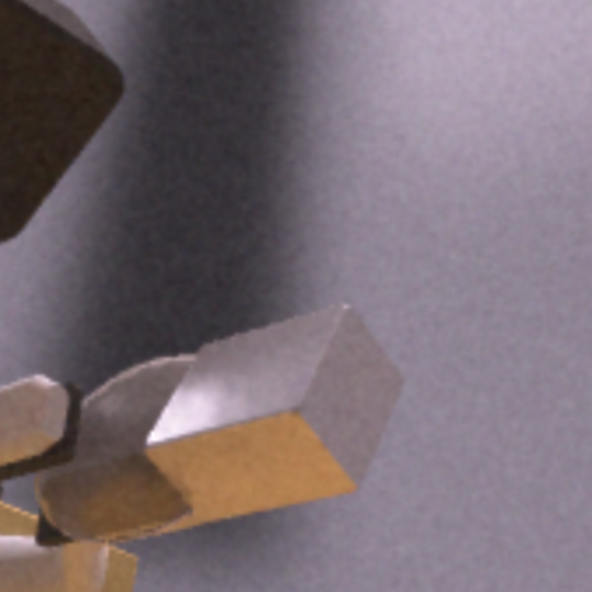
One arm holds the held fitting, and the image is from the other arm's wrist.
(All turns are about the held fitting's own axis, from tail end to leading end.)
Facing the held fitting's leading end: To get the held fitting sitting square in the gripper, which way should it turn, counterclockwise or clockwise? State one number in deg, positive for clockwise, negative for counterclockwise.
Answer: -24

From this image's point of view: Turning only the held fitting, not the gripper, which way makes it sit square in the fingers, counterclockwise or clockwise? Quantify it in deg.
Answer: 24° counterclockwise

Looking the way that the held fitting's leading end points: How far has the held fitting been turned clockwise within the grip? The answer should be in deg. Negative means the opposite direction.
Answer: -24

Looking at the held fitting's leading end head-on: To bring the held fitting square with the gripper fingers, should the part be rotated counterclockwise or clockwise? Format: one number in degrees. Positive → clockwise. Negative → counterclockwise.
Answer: -24
